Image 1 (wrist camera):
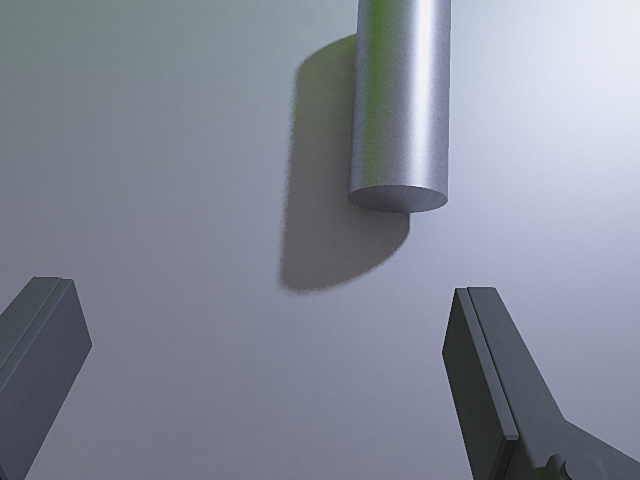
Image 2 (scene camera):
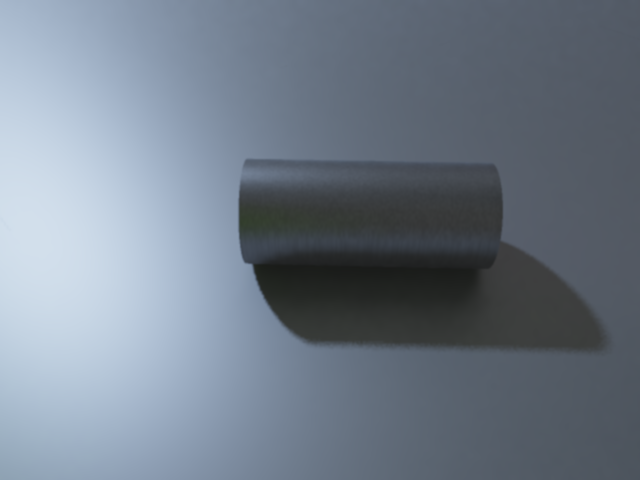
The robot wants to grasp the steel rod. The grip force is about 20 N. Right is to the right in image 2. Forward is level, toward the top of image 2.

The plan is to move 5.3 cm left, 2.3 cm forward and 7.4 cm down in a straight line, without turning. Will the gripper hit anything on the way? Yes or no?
No
